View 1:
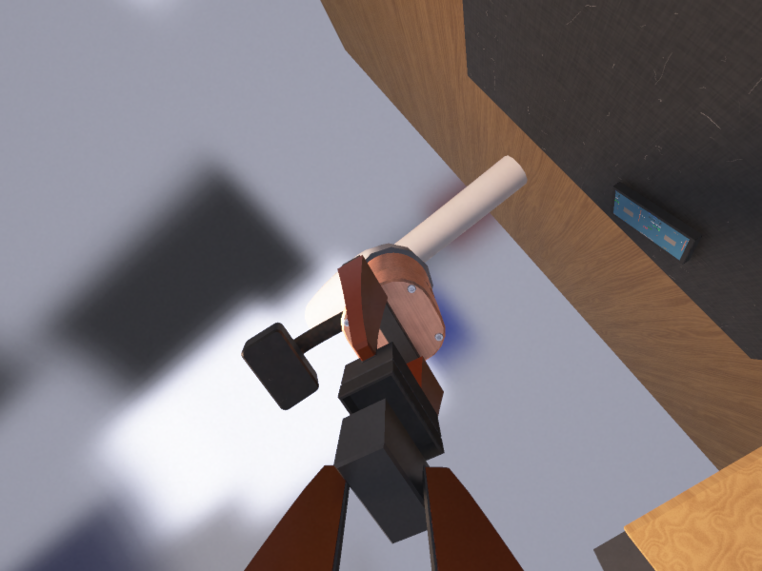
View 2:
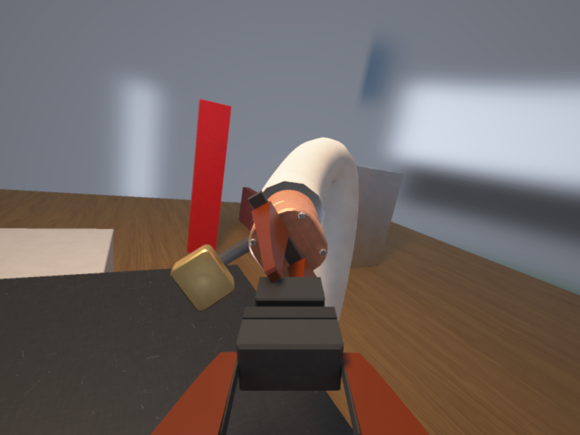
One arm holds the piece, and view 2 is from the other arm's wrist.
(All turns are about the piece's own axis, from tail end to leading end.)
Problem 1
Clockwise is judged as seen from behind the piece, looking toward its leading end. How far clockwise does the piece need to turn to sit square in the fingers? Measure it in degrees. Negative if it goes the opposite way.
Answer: 30
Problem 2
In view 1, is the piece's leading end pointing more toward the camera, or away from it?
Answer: Away
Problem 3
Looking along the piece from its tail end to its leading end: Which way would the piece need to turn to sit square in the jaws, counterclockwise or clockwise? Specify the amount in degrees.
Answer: 30 deg clockwise
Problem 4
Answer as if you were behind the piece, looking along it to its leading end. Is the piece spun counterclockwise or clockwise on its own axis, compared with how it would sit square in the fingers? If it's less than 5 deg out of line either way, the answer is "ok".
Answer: Counterclockwise
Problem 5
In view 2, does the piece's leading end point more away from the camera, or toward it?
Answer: Toward
